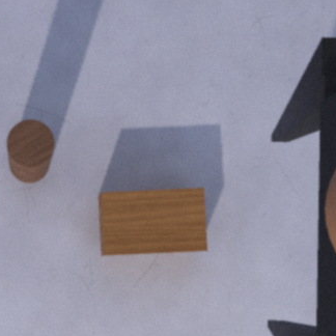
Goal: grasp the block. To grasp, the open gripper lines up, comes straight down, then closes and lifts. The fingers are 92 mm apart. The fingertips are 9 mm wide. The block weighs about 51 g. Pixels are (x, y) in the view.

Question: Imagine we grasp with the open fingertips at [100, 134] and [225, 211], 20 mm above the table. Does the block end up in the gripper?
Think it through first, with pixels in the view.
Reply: Way in: clear.
The fingers overlap it by 16 mm from their tips.
They meet a corner or a slope.
That's too steep for friction to hold.
Answer: No
